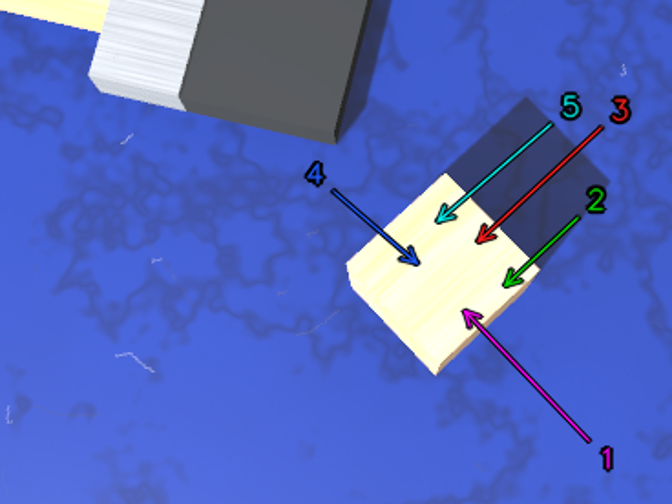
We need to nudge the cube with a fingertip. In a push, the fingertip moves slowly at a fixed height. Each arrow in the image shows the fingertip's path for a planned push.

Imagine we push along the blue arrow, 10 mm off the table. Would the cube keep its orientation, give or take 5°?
Yes
